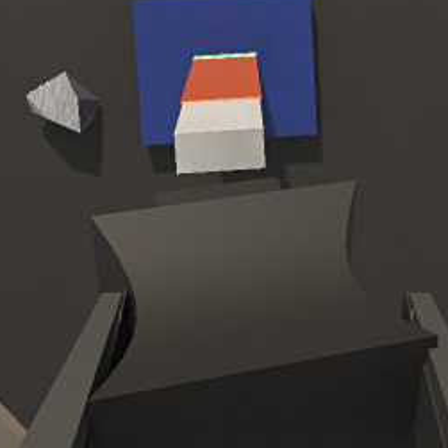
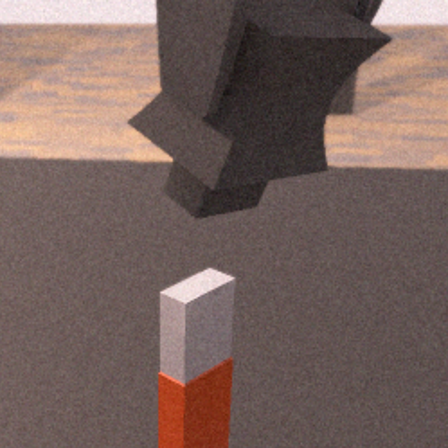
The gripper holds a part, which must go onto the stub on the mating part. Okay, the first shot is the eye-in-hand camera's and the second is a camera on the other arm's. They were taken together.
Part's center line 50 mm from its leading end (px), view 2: (285, 13)
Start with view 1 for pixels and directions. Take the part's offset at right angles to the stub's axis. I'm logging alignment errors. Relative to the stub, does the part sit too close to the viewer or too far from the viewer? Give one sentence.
It sits too far from the viewer.
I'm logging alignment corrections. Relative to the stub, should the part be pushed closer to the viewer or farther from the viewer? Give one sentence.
It should be pushed closer to the viewer.
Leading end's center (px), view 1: (217, 212)
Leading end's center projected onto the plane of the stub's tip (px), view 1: (220, 166)
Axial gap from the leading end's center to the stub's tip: 0.028 m
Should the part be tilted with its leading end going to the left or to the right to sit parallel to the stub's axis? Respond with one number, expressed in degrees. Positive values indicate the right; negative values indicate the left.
11.3
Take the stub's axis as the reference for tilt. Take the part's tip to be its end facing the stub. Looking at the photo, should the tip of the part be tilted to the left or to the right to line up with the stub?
To the right.
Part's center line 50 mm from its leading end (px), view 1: (268, 435)
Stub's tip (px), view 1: (220, 150)
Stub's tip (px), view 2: (197, 285)
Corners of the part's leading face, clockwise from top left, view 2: (160, 190), (222, 180), (258, 207), (196, 220)
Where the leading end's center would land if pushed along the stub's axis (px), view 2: (207, 289)
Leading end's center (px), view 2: (210, 199)
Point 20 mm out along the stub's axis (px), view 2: (199, 222)
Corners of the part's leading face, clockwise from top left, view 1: (152, 192), (279, 175), (278, 230), (156, 248)
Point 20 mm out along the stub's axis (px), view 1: (217, 180)
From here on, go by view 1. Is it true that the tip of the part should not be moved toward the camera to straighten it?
Yes
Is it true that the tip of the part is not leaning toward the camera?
No
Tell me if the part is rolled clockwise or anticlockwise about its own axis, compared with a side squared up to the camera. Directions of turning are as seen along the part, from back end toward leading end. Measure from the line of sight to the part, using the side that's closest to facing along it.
Clockwise
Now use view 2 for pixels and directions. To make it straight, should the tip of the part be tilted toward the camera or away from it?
The tip should be tilted 4.6° toward the camera.
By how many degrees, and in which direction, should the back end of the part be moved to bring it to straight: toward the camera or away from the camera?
4.6°, away from the camera
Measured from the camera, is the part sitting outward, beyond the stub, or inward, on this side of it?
Inward
